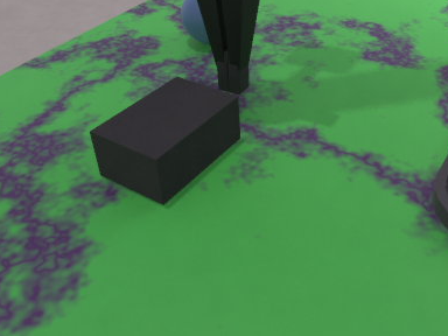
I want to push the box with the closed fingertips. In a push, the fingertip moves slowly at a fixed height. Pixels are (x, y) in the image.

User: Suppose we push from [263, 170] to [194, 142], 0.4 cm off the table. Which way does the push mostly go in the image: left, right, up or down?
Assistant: left

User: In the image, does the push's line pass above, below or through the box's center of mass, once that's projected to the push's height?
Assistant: Above it

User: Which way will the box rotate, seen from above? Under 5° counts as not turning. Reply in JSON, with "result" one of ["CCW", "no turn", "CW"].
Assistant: {"result": "CCW"}
